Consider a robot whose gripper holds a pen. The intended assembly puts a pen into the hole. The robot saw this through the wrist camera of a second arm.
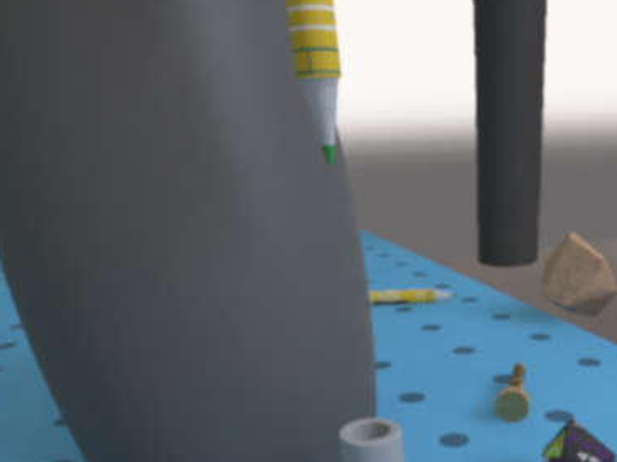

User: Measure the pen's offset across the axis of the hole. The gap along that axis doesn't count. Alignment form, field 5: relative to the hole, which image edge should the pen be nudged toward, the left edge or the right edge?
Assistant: Right edge
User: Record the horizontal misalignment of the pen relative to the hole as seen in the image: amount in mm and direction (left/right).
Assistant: 1.7 mm left
